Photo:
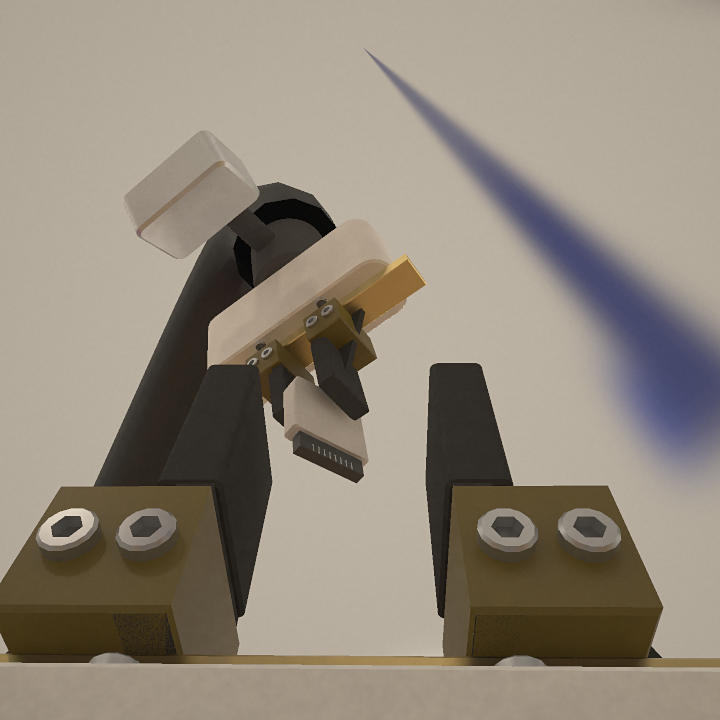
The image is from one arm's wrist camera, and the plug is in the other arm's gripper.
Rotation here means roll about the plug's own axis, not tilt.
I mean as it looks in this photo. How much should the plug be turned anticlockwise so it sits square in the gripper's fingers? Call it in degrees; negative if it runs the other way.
-18
